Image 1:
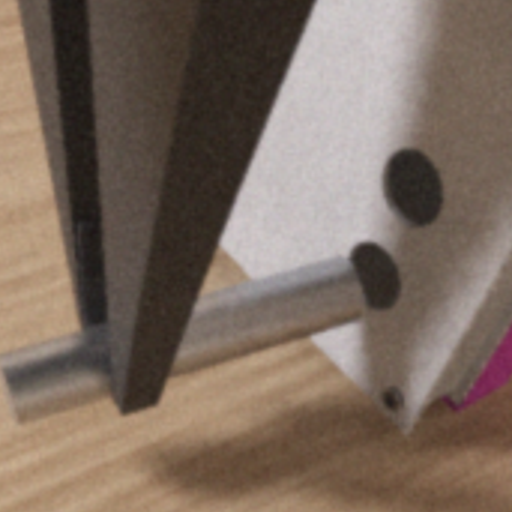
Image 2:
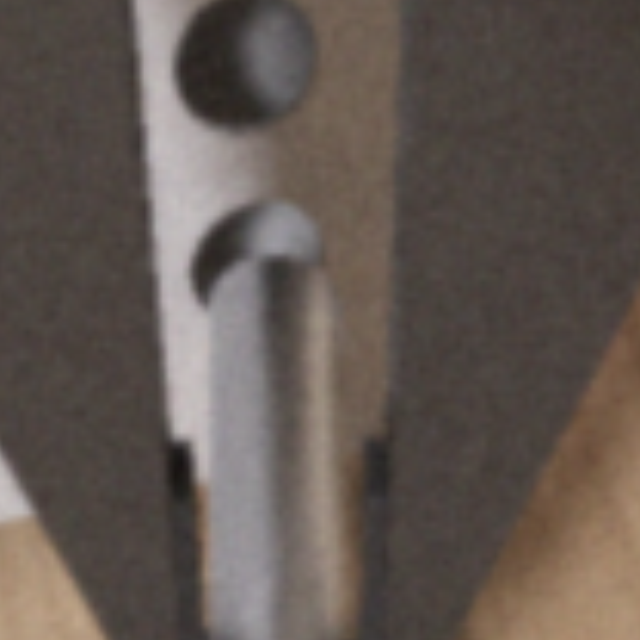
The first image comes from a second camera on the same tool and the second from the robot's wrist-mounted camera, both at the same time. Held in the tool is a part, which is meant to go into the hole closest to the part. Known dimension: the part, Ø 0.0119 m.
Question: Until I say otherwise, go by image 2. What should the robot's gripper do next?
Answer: Tilt the part's rear end 16° right and 2° closer to the camera, pivoting on its tip. Then guide it straight in.
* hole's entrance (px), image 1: (373, 276)
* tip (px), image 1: (345, 289)
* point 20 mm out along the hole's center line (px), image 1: (288, 317)
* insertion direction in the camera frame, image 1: [0.79, -0.43, 0.43]
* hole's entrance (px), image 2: (257, 266)
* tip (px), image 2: (275, 308)
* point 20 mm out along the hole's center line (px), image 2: (316, 399)
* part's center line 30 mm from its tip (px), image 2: (281, 569)
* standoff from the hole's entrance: 7 mm
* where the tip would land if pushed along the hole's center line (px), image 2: (256, 266)
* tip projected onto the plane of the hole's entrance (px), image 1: (373, 276)
